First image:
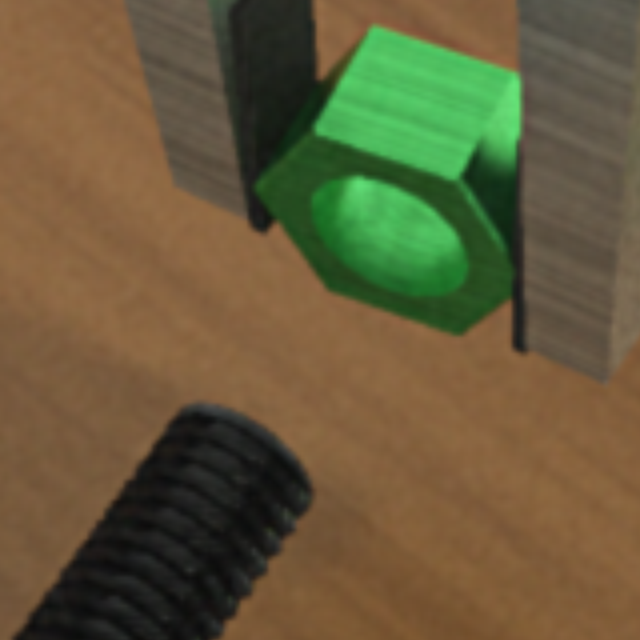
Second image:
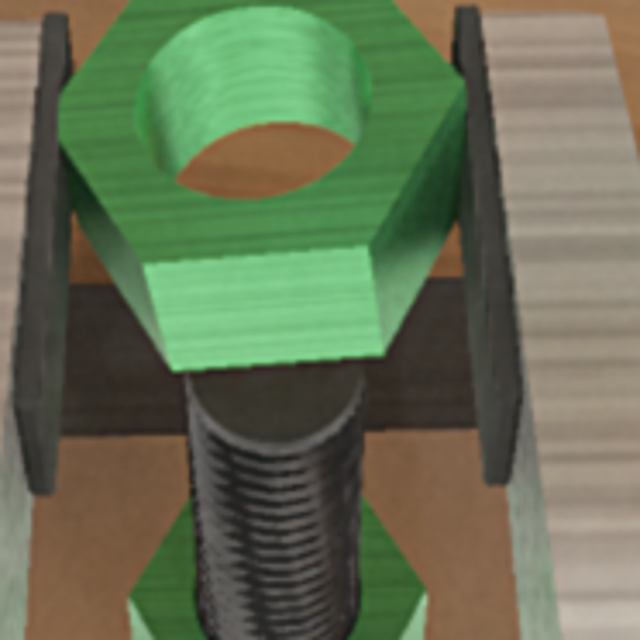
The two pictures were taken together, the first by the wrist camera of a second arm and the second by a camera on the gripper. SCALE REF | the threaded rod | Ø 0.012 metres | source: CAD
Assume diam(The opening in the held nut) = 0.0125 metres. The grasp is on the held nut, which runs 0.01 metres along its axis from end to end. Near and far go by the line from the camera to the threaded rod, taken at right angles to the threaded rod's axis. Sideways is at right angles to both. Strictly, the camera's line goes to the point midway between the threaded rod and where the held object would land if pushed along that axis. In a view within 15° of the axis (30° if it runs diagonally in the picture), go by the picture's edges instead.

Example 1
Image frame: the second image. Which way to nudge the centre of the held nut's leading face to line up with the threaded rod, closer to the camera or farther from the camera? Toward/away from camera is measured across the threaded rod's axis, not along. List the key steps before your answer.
The second image: leading end at [274, 211], threaded rod at [274, 365]
The first image: leading end at [388, 238], threaded rod at [247, 455]
Let g be the gap along the axis, d the offset away from the second image's camera, and s the offset to the right in the second image
s ≈ 0.1 mm
In the second image it looks 8.3 mm out along the axis: 0.51 g + 0.86 d = 8.3
In the first image it looks 18.9 mm out along the axis: 0.9 g - 0.4 d + 0.16 s = 18.9
Solving: g = 20.0 mm, d = -2.2 mm
Answer: Farther
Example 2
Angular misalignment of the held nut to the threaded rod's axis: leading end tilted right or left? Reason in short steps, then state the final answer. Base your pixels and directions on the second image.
Leading end at [274, 211]
10 mm back along its center line: [253, 101]
If it were straight, that would be at [273, 100]
The difference has a component of 20.0 px left
At about 19.09 px/mm, that's 20.0 / 19.09 = 1.0 mm
Its back end leans asin(1.0 / 10) = 6° that way, so its leading end points right
Answer: Right
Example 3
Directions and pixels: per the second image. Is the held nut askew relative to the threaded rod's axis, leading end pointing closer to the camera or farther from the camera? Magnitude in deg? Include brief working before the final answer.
Leading end at [274, 211]
10 mm back along its center line: [253, 101]
If it were straight, that would be at [273, 100]
The difference has a component of 0.7 px closer to the camera
At about 15.25 px/mm, that's 0.7 / 15.25 = 0.0 mm
Its back end leans asin(0.0 / 10) = 0° that way
Answer: 0°
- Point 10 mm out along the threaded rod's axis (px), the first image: [319, 354]
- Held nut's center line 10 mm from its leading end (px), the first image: [443, 138]
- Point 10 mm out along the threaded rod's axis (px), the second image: [273, 276]
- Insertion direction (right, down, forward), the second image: [0.01, 0.71, 0.71]
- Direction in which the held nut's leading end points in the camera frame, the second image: [0.11, 0.70, 0.71]
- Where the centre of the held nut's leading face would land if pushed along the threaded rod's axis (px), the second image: [276, 397]
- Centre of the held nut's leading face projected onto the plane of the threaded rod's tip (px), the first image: [245, 438]
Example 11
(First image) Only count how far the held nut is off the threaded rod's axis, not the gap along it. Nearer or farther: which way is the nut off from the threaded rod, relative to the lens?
Nearer
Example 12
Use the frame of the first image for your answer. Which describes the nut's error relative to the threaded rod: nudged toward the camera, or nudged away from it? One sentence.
It's nudged toward the camera.
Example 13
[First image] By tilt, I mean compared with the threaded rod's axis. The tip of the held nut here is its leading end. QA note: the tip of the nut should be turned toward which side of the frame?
Left
